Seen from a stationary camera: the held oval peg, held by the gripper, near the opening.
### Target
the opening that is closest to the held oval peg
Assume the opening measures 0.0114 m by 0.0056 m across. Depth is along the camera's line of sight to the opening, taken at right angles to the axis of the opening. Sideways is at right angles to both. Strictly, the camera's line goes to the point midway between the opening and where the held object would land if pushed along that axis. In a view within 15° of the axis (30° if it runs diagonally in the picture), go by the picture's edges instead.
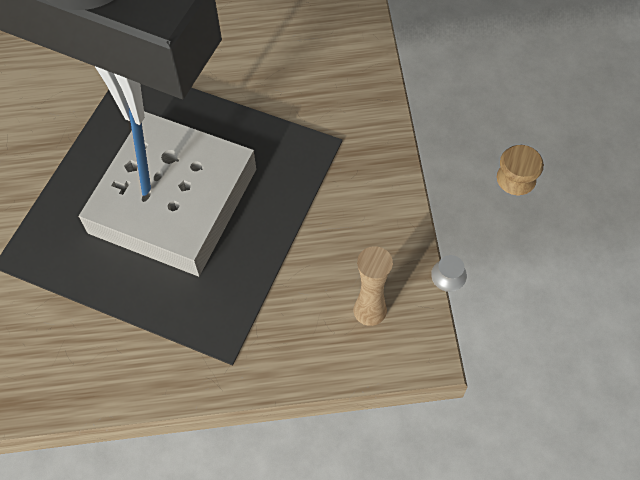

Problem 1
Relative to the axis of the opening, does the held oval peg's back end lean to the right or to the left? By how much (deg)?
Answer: 8° right
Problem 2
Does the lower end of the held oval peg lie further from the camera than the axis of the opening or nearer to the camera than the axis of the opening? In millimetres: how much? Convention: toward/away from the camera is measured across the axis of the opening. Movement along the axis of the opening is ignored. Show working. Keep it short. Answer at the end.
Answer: Tip at (146, 191), opening at (146, 195)
Gap along the axis ≈ 3.5 mm
Pushed straight in, it lands at (147, 193)
Its miss has a component of 1.8 px further from the camera
Scale that way ≈ 1.1 px/mm
Offset = 1.8 / 1.1 = 1.6 mm
=> 1.6 mm further
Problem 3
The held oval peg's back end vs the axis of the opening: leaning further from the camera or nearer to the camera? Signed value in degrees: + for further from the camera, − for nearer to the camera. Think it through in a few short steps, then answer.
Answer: Tip at (146, 191)
50 mm back along its center line: (139, 146)
If it were straight, that would be at (133, 155)
The difference has a component of 7.3 px further from the camera
At about 1.15 px/mm, that's 7.3 / 1.15 = 6.3 mm
Its back end leans asin(6.3 / 50) = 7° that way, so its tip points nearer to the camera
=> 7
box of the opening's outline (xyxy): [141, 189, 151, 201]
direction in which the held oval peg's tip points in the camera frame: [-0.06, 0.60, 0.80]
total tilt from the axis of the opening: 10°
